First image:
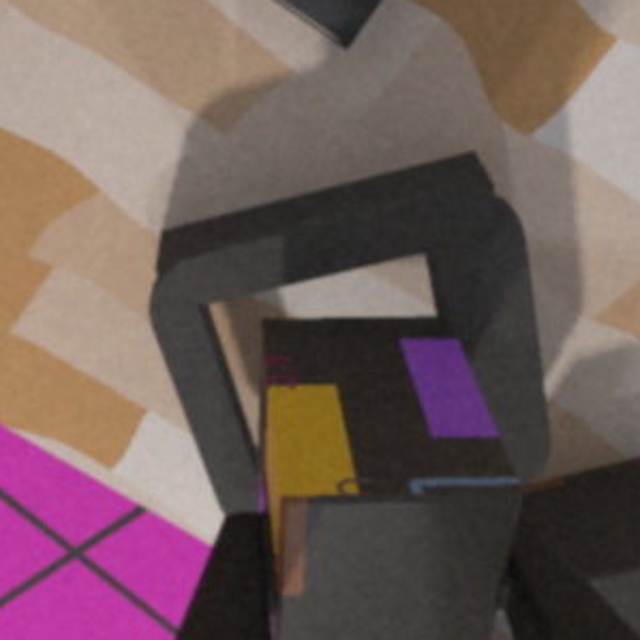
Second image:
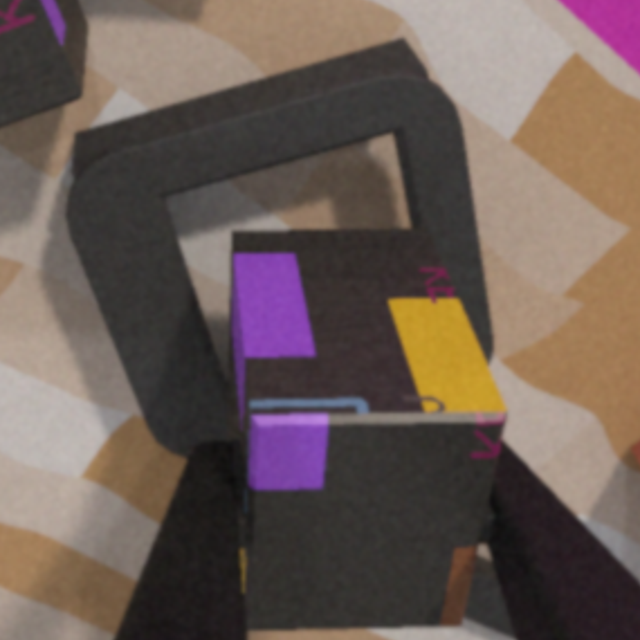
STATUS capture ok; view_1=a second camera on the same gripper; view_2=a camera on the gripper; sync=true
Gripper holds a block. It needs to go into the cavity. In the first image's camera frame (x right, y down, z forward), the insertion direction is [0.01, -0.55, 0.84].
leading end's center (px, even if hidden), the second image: x=320, y=328
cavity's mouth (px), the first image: x=342, y=390
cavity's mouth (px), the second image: x=309, y=285
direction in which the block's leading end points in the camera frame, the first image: [-0.03, -0.54, 0.84]
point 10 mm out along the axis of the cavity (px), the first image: x=348, y=424
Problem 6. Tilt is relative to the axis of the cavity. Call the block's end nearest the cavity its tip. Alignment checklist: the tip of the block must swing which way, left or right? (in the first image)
right
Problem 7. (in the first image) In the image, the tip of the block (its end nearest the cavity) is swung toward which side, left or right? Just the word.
left
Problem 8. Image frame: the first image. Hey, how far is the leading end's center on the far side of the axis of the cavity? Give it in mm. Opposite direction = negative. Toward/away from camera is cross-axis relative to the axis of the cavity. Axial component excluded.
-2.3
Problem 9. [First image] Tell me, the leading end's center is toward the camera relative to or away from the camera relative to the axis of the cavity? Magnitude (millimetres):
2.3 mm toward
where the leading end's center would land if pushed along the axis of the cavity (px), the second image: x=311, y=297
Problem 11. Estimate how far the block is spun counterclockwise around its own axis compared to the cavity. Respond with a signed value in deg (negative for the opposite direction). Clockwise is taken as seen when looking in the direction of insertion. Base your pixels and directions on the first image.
-15.8
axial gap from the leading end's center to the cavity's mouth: 9.2 mm
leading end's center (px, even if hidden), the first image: x=345, y=410
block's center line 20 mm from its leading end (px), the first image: x=362, y=487
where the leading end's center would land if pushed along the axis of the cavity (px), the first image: x=340, y=380
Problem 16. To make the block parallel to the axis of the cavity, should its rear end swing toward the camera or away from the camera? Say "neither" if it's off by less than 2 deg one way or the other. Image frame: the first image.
neither
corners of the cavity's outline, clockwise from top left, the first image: x=207, y=308, x=426, y=256, x=465, y=464, x=272, y=503
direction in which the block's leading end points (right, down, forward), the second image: [-0.03, -0.54, 0.84]
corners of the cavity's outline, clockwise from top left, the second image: x=163, y=201, x=395, y=136, x=437, y=360, x=235, y=413
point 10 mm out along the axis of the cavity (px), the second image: x=318, y=319
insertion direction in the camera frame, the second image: [-0.06, -0.54, 0.84]
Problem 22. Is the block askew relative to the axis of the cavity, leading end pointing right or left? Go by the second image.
right
